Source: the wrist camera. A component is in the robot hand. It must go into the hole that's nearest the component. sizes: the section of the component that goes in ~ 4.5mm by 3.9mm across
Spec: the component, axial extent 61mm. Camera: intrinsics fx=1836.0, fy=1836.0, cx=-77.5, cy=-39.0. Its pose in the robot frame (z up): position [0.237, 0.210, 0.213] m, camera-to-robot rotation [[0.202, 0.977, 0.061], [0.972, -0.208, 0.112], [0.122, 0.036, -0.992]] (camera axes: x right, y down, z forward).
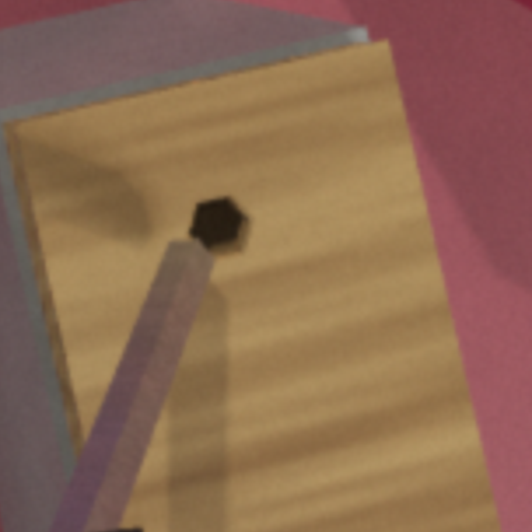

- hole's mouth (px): (219, 227)
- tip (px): (189, 259)
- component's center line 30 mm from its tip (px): (99, 490)
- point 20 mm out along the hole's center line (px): (294, 249)
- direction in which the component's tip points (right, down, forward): [0.32, -0.35, 0.88]
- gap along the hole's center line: 0.0032 m
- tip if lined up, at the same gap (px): (230, 230)
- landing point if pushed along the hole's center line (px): (179, 256)
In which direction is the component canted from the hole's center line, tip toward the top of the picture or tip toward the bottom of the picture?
up
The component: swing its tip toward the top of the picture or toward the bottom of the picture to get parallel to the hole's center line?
down
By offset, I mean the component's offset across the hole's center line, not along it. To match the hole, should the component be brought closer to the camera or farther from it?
Farther
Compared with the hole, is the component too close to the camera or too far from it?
Too close
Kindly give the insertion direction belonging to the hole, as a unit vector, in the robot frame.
[0.11, 0.00, -0.99]
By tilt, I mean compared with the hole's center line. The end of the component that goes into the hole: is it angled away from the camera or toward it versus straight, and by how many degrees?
Away from the camera, 17°
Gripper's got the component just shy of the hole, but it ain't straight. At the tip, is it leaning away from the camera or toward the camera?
Away
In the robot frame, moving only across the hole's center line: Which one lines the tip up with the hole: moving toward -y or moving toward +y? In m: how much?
+y, 0.0038 m
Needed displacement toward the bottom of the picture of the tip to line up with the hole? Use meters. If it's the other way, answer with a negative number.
-0.0032
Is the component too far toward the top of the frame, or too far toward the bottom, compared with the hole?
Too far toward the bottom
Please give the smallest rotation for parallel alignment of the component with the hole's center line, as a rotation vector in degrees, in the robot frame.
[-29, -19, -3]
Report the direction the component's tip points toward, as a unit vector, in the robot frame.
[-0.22, 0.48, -0.85]
